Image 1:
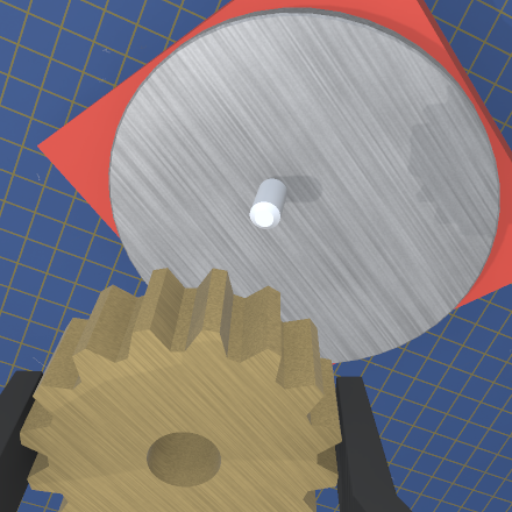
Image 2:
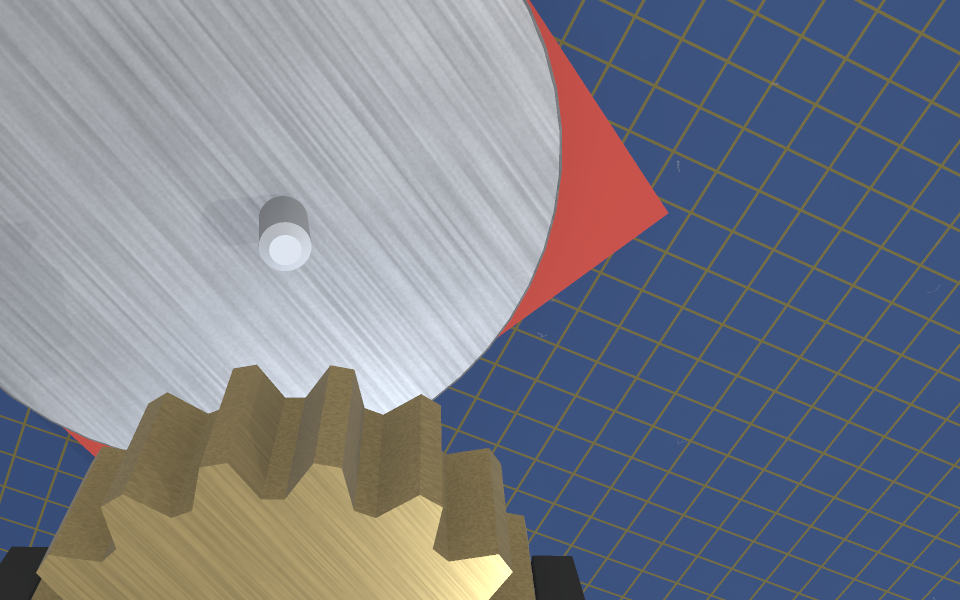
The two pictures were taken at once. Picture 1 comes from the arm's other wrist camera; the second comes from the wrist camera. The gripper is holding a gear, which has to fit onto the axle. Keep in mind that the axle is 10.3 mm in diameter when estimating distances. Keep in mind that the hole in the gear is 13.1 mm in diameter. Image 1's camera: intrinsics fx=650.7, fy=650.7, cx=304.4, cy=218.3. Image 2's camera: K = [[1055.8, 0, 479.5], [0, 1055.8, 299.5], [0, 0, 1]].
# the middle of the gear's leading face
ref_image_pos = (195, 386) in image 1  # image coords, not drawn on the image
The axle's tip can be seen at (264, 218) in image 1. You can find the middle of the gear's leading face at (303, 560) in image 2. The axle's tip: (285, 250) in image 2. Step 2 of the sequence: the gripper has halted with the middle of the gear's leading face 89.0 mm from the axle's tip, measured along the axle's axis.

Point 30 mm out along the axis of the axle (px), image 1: (247, 268)
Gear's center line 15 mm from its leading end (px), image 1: (187, 441)
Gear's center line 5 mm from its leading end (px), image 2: (298, 587)
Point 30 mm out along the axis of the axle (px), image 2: (289, 308)
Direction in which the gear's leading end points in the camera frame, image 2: [-0.04, -0.43, 0.90]
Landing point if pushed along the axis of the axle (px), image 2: (286, 294)
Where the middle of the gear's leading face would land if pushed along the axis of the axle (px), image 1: (264, 192)
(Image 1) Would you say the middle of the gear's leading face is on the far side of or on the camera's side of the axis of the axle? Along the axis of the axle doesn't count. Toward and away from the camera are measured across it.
Camera's side
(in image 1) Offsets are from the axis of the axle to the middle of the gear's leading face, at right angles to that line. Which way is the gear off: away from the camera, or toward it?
toward
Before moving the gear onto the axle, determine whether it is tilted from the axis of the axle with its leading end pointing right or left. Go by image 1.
Left
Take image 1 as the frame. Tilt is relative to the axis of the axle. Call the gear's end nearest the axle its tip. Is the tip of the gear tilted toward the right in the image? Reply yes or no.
no
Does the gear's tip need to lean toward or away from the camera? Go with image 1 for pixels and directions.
It needs to lean toward the camera.
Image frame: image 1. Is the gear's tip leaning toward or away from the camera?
It's leaning away from the camera.
